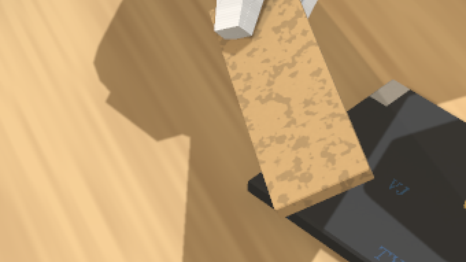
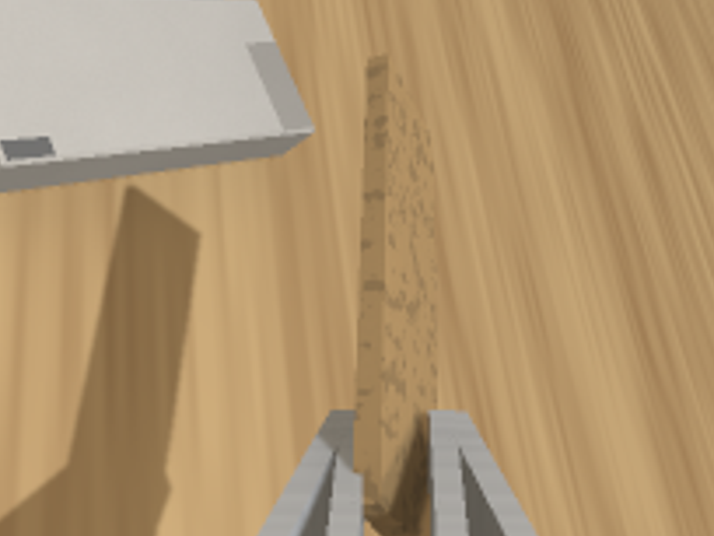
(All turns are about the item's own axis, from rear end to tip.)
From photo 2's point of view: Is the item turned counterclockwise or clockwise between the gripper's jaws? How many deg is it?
Counterclockwise, 20°
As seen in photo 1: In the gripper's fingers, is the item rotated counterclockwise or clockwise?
Clockwise
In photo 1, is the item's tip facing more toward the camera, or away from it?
Toward
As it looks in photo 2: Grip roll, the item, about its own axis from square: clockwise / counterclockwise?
Counterclockwise
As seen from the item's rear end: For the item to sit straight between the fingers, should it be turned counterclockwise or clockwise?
Clockwise
